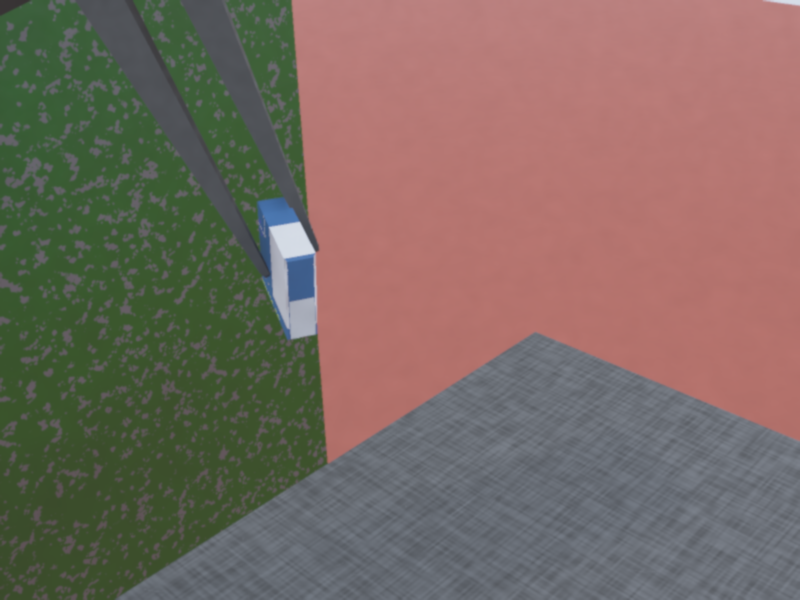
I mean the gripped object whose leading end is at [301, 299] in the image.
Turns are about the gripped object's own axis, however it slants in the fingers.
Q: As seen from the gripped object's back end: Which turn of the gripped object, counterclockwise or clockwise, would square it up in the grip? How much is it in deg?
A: Clockwise, 22°
